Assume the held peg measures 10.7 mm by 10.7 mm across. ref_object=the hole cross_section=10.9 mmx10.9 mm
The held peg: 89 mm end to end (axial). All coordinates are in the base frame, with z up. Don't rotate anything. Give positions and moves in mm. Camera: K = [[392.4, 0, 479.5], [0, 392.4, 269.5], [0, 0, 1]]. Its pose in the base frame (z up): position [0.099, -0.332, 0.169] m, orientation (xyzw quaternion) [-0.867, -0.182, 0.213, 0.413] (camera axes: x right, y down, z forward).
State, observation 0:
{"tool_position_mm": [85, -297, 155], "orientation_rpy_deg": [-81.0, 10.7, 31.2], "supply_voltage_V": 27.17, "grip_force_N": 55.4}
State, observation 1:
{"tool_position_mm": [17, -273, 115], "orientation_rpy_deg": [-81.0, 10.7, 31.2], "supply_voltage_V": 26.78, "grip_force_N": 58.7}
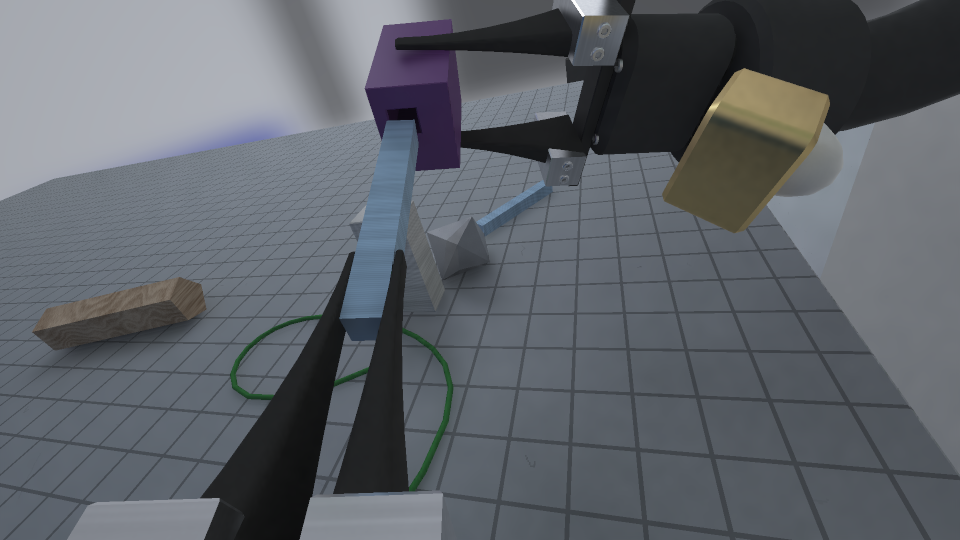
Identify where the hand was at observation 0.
[85, -297, 155]

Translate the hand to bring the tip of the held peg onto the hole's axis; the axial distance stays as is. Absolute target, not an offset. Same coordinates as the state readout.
[19, -273, 118]

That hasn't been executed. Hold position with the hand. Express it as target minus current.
[0, 0, 0]
